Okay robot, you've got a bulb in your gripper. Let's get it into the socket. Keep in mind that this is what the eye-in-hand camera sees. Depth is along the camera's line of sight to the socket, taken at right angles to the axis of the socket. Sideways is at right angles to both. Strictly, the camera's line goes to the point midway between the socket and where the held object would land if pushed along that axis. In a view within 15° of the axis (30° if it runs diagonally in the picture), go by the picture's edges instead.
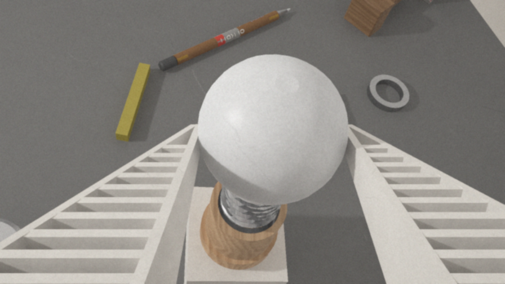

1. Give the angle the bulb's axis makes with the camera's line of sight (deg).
25°
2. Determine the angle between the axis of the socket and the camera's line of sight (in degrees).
25°
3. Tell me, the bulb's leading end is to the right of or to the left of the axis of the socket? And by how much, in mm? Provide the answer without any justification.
0 mm
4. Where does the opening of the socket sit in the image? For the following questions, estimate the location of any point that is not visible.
(249, 203)
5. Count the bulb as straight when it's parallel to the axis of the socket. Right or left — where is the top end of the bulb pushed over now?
It is pushed over to the left.
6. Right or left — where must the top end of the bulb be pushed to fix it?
It must be pushed to the right.
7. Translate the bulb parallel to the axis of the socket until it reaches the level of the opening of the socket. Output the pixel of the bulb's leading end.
(249, 202)
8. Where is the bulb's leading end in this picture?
(250, 200)
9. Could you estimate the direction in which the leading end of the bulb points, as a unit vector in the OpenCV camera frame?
[-0.13, 0.52, 0.84]
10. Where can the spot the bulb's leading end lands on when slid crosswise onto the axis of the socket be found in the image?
(250, 201)
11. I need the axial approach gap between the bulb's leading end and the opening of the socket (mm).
2 mm
